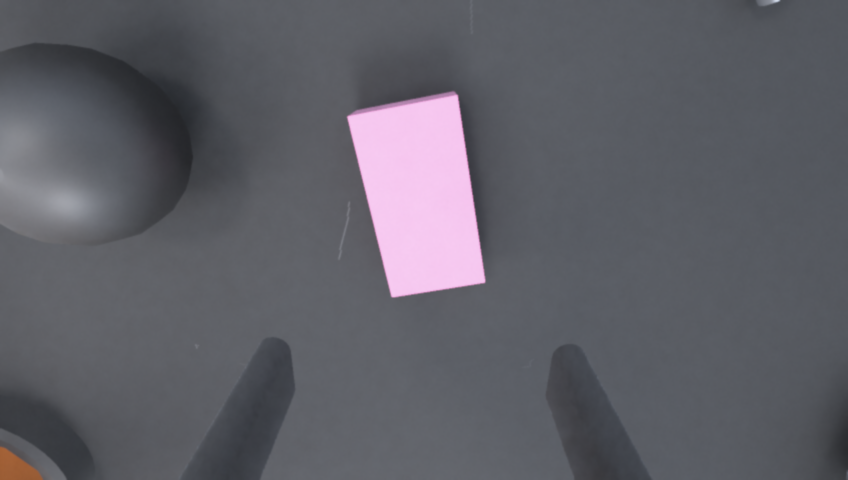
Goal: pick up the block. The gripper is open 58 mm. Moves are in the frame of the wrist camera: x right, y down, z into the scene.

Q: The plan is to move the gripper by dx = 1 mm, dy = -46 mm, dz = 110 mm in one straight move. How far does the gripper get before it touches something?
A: About 98 mm

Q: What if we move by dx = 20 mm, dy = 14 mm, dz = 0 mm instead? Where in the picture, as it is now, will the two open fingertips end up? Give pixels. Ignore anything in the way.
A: (380, 430) and (635, 436)

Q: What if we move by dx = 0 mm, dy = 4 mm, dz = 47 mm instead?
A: (335, 339) and (508, 343)

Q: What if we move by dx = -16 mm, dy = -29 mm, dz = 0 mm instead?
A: (224, 241) and (479, 247)

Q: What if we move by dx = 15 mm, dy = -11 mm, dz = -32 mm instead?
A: (327, 358) and (707, 367)

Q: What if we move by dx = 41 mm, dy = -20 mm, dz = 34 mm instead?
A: (460, 270) and (650, 274)

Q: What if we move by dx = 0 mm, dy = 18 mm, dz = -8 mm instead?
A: (282, 467) and (559, 474)

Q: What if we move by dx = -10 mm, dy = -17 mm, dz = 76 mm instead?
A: (325, 270) and (468, 273)
